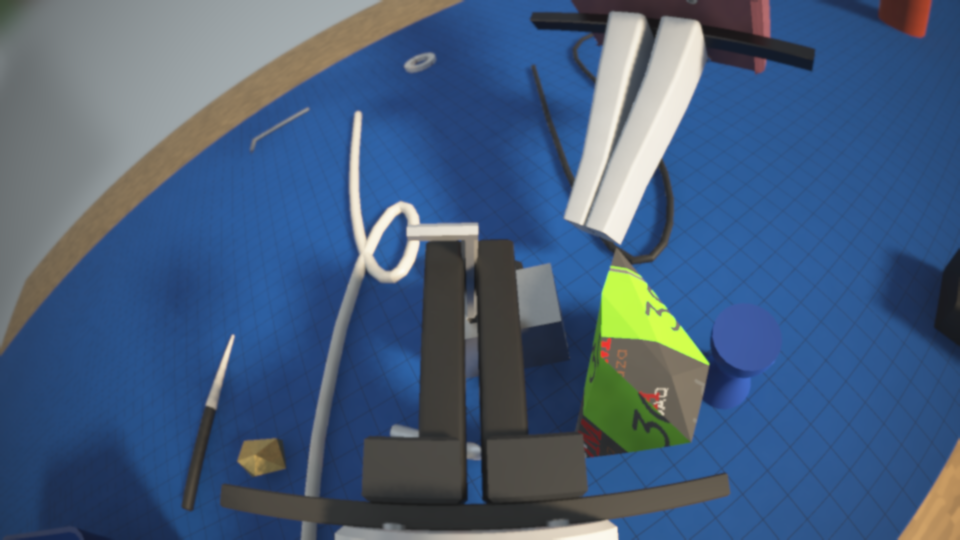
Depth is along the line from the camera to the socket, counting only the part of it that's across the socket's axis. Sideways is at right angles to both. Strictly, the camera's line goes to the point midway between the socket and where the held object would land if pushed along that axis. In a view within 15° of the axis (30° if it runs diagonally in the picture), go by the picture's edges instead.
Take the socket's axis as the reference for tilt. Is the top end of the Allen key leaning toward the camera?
Yes

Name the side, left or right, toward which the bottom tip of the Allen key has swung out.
left
